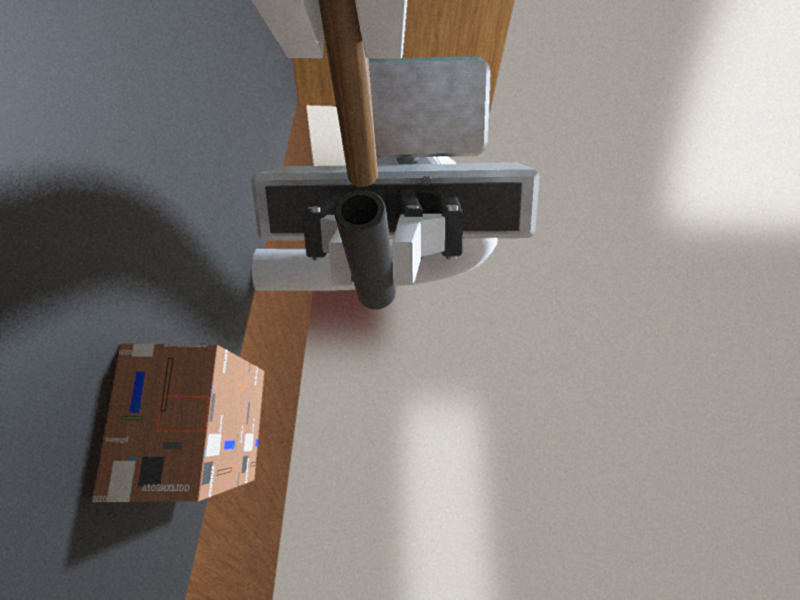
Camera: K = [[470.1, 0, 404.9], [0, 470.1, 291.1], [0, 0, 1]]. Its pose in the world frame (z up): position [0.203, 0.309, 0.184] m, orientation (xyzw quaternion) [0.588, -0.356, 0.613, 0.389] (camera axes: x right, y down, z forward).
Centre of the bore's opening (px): [359, 209]
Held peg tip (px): [362, 174]
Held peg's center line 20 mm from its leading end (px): [353, 103]
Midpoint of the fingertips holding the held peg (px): [344, 18]
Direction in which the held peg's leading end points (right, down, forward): [0.01, 0.47, 0.88]
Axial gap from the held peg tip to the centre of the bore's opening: 10.0 mm
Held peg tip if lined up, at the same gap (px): [354, 182]
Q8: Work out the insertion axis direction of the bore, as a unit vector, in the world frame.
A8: [-0.03, -0.99, 0.10]
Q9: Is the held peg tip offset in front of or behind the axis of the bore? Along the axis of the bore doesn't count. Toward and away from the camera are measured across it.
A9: Behind
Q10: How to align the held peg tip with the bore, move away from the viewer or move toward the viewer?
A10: Toward
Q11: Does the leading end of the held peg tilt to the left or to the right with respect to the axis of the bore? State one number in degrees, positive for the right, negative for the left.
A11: -2.1
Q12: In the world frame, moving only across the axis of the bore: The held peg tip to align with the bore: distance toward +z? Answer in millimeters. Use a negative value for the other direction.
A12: -1.8
